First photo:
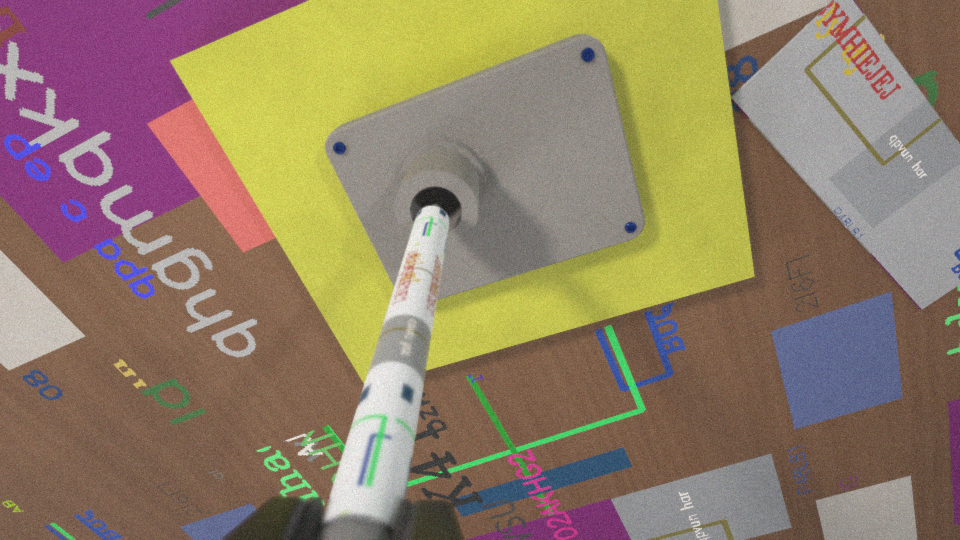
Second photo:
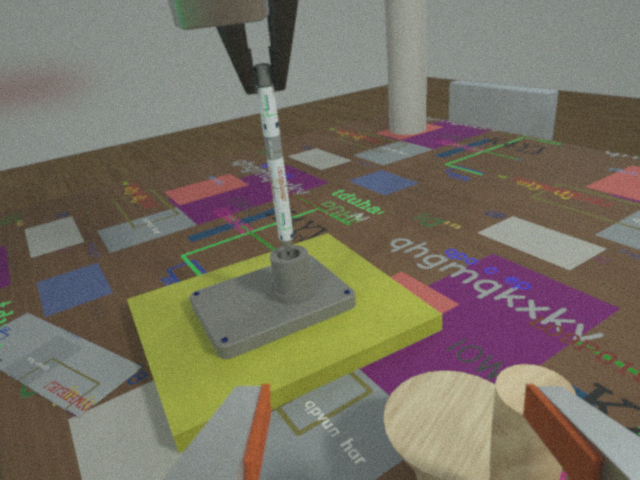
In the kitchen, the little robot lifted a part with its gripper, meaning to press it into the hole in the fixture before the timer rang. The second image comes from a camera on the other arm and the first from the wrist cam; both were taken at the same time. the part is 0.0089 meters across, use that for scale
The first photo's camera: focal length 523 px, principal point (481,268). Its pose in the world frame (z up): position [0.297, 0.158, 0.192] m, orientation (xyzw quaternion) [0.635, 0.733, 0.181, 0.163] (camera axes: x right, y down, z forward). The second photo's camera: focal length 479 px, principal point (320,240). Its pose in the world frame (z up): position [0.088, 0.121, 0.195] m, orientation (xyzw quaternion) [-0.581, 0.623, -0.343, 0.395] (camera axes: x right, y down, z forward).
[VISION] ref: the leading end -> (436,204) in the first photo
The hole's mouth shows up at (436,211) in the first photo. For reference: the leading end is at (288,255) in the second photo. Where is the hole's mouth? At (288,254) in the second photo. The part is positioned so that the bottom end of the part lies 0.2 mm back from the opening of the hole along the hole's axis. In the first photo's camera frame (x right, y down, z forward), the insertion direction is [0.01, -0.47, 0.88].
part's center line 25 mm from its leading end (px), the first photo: (427,241)
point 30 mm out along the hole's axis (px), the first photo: (425,258)
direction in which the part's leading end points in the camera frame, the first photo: [0.01, -0.47, 0.88]
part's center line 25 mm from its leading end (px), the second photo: (283,219)
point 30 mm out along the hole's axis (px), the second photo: (282,210)
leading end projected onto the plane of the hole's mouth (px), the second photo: (288,255)
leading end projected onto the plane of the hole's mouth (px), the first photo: (436,204)

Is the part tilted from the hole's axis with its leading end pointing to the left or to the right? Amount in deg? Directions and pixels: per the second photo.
0°
